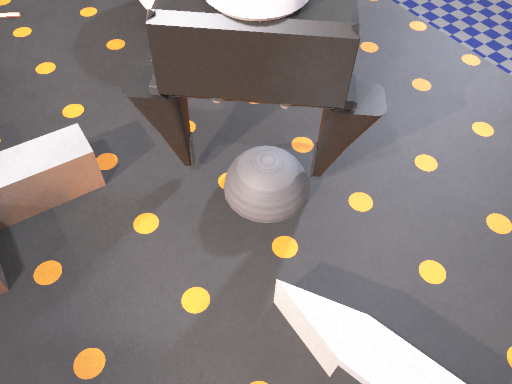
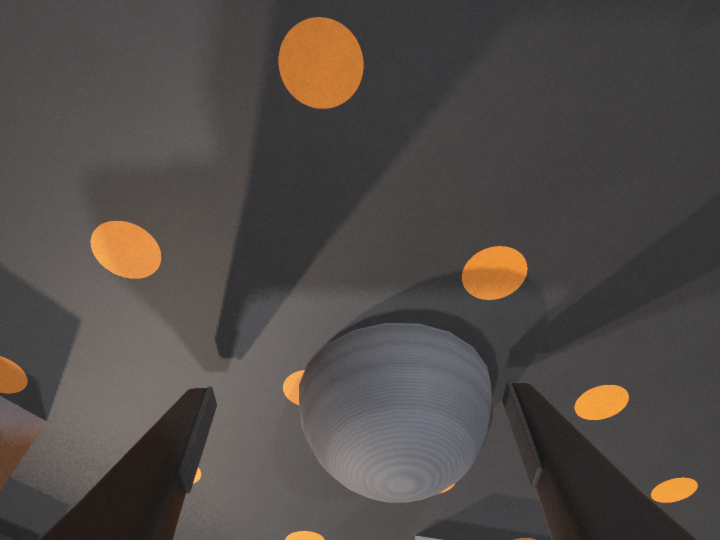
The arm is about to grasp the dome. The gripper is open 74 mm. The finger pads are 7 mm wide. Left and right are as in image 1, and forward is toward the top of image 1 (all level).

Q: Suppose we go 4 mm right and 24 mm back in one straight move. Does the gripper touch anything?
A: No
